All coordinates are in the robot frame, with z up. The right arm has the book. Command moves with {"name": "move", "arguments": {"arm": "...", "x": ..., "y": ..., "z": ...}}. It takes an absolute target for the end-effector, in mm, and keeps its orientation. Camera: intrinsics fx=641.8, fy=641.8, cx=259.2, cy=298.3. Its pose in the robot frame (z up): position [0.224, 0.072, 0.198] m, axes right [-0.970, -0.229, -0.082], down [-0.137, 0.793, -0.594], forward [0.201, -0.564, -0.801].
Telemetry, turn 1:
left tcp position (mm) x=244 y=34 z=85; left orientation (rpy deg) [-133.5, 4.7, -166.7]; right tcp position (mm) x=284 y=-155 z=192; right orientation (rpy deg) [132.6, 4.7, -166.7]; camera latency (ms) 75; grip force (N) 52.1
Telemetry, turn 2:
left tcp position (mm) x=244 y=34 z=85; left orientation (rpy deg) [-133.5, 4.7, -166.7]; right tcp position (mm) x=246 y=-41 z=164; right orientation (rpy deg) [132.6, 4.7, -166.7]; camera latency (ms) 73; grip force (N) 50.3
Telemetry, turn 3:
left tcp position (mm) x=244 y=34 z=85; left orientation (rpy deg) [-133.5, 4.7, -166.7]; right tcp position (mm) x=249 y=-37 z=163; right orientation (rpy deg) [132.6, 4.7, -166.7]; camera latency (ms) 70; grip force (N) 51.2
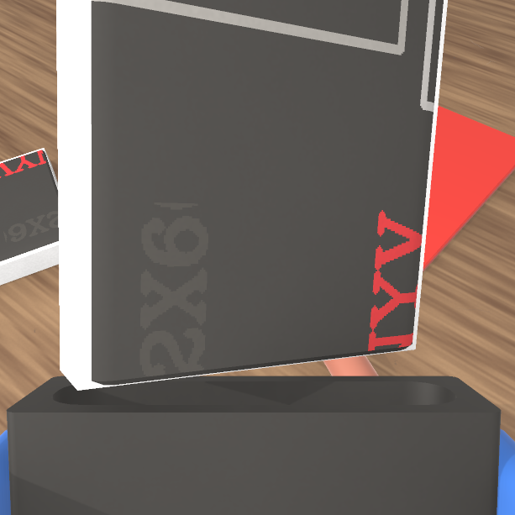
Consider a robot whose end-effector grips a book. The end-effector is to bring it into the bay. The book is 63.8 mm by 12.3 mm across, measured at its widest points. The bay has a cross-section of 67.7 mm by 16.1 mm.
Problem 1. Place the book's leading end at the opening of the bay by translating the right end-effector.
{"name": "move", "arguments": {"arm": "right", "x": 249, "y": -32, "z": 159}}
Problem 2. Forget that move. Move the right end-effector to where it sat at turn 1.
{"name": "move", "arguments": {"arm": "right", "x": 284, "y": -155, "z": 192}}
